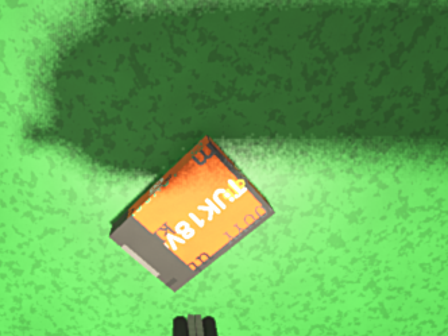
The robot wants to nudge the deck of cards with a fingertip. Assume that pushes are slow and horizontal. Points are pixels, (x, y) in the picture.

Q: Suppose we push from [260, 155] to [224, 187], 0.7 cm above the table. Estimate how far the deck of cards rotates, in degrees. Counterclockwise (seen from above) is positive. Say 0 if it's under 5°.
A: 0
